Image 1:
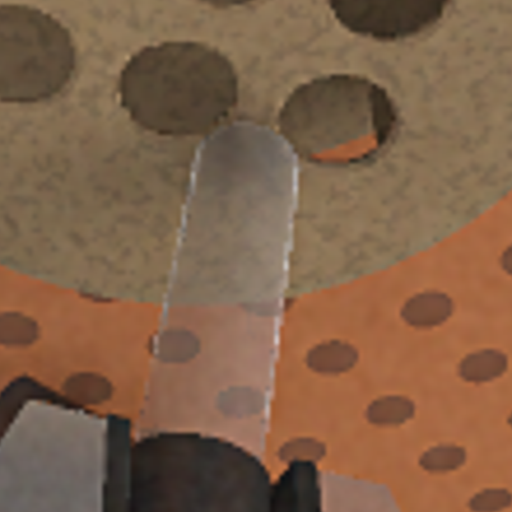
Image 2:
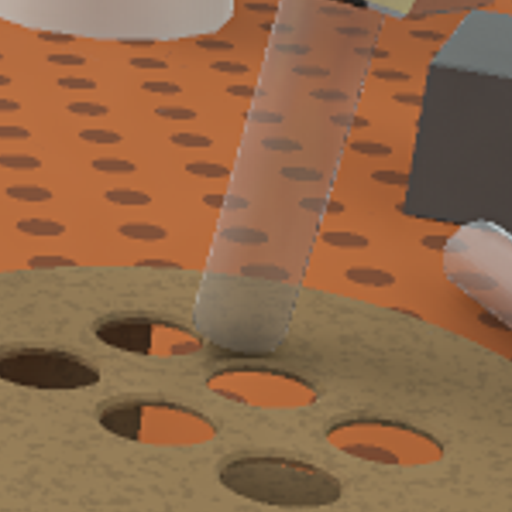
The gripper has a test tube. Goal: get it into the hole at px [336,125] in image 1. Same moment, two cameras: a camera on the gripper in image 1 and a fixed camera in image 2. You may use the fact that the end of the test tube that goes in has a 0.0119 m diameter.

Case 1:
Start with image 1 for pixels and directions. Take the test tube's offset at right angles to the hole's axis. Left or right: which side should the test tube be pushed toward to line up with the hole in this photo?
right

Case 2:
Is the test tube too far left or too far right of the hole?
left

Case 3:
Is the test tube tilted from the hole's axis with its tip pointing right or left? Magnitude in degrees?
right, 8 deg

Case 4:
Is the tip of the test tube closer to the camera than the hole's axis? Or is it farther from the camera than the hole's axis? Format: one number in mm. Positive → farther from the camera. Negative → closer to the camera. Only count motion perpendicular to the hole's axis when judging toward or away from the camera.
2.2

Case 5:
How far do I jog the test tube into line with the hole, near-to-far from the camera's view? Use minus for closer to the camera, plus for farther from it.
-2.2 mm
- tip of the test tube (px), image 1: (247, 159)
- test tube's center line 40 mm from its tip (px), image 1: (200, 437)
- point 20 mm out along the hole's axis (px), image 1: (353, 249)
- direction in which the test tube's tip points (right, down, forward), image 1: [0.14, -0.53, 0.84]
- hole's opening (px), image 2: (150, 332)
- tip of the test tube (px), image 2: (236, 332)
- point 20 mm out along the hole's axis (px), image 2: (169, 179)
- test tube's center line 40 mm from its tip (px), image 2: (327, 25)
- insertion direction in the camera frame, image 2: [-0.07, 0.87, 0.49]
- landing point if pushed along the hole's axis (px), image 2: (234, 345)
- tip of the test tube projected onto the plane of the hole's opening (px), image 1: (247, 149)
